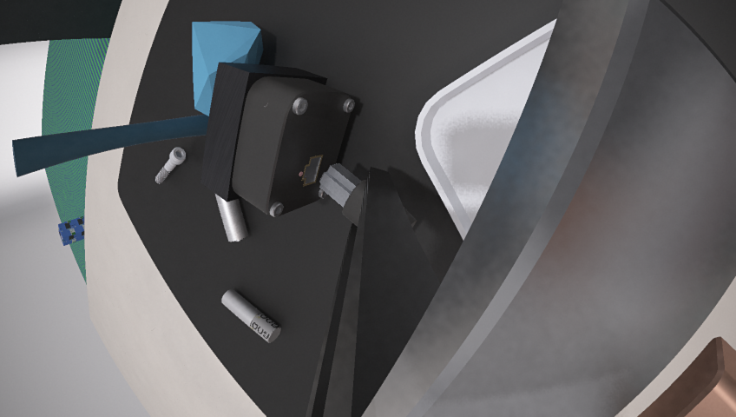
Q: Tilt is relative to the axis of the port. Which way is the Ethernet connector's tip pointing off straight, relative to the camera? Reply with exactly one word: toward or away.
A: toward

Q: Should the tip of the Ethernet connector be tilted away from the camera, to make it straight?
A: Yes

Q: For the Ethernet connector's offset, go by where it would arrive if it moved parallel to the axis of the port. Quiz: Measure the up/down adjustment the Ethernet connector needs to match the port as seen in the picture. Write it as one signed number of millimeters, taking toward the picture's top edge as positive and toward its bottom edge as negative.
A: -1.5 mm

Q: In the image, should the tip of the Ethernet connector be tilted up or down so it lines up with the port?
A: down

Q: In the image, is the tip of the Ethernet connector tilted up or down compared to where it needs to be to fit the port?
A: up

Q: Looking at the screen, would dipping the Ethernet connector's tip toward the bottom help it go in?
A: Yes
